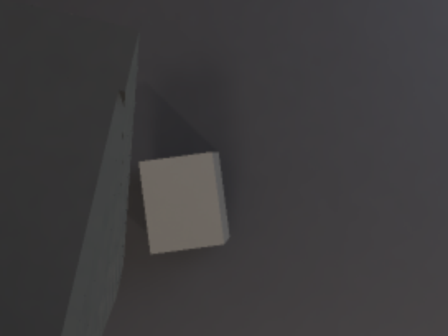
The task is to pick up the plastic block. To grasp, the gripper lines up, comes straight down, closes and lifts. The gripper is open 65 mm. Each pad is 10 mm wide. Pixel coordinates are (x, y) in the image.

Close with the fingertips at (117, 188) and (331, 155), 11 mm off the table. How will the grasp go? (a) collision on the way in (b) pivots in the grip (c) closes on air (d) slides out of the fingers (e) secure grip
e
